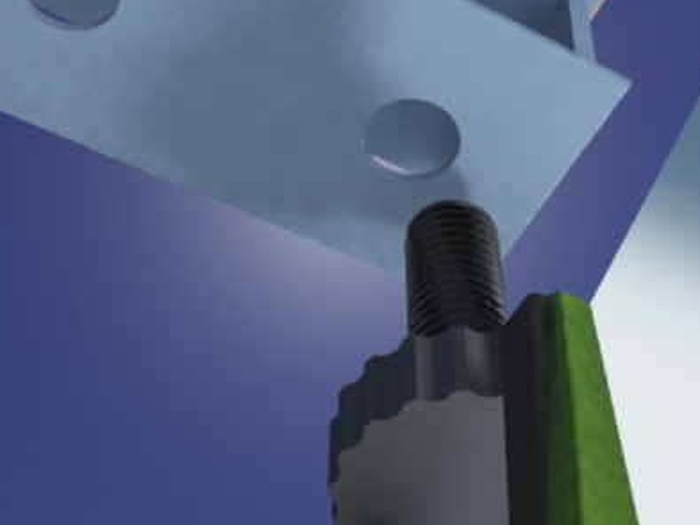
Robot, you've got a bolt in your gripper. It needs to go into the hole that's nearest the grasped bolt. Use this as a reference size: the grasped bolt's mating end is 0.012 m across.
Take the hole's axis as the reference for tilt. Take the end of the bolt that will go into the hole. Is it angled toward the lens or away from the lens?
Away from the lens
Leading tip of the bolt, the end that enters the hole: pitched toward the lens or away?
Away
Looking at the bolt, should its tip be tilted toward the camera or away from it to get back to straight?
toward
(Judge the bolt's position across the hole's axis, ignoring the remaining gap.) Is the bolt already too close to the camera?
No
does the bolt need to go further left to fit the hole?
yes
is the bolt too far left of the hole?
no
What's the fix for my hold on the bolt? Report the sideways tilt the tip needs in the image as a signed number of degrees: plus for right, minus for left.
2°
